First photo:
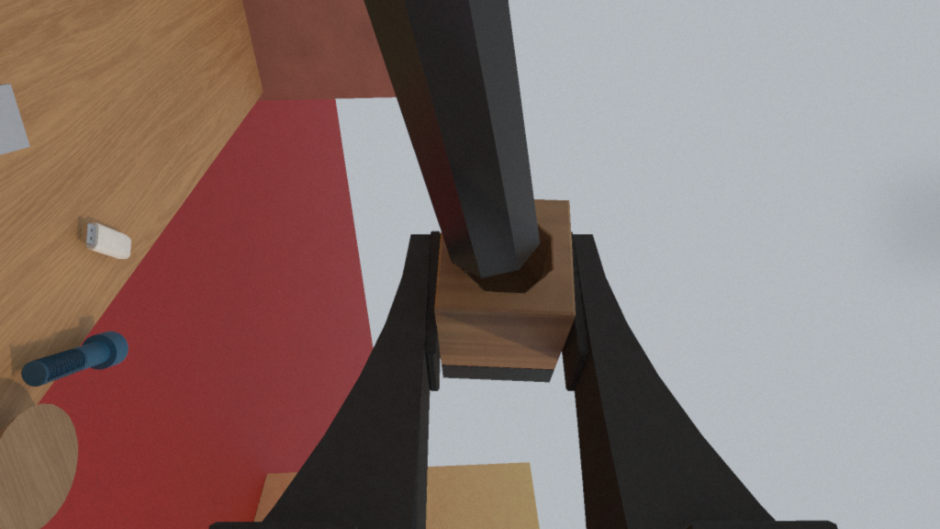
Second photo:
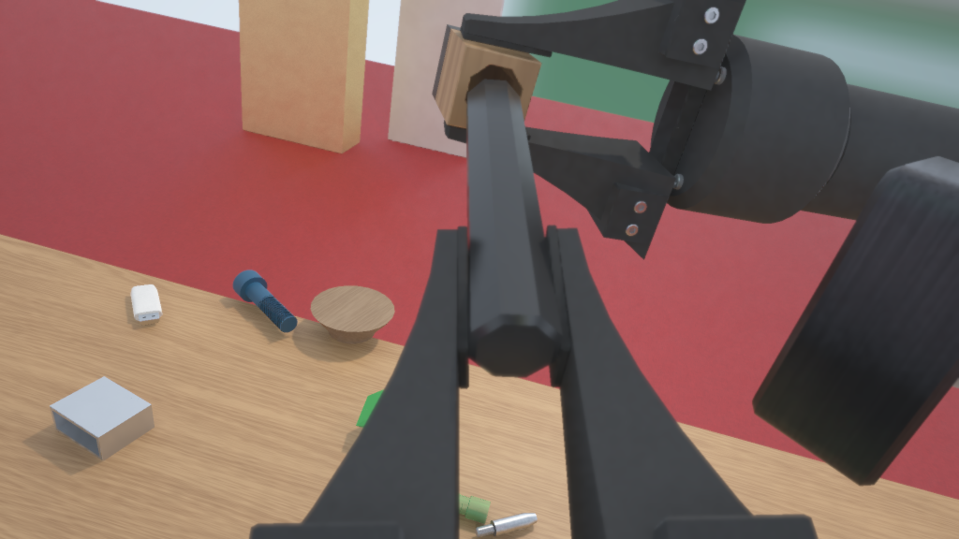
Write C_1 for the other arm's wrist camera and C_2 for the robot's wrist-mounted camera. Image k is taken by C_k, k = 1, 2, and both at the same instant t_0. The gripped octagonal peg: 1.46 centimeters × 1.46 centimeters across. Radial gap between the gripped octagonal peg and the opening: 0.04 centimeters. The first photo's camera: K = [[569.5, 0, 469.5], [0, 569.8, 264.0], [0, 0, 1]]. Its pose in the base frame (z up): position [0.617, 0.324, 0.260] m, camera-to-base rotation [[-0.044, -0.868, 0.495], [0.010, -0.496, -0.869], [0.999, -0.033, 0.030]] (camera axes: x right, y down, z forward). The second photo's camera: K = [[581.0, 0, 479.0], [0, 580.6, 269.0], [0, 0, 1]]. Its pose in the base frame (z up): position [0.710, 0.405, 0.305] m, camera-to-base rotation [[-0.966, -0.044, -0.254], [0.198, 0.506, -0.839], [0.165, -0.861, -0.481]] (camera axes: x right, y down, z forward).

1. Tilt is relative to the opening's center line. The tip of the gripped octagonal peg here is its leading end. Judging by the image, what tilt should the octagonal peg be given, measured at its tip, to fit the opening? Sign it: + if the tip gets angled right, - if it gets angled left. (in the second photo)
-10°

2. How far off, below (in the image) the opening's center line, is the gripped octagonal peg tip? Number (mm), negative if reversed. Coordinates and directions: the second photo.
2.0

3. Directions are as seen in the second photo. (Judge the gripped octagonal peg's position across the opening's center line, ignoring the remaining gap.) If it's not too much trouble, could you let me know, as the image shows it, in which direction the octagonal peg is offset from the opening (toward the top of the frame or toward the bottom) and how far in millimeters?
Toward the bottom of the frame, 2.0 mm

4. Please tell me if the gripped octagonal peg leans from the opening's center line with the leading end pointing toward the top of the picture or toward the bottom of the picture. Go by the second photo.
Up

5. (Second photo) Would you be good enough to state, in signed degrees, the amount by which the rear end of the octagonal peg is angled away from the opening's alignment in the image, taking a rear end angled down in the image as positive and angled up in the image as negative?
+8°
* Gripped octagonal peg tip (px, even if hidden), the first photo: (493, 243)
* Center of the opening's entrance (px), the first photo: (505, 250)
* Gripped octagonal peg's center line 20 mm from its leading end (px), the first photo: (472, 153)
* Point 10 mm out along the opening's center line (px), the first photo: (509, 217)
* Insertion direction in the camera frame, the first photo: [0.00, 0.50, 0.87]
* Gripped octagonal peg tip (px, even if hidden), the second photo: (492, 103)
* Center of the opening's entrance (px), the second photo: (494, 94)
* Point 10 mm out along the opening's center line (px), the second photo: (502, 104)
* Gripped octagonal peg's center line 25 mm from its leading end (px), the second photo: (496, 145)
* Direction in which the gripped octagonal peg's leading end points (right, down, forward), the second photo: [-0.02, -0.64, 0.77]
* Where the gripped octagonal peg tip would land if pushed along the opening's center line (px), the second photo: (491, 101)
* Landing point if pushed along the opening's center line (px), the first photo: (493, 249)

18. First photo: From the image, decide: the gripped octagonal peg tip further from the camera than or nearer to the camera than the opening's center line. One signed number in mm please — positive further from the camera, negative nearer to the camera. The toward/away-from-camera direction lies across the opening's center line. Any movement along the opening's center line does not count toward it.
0.1
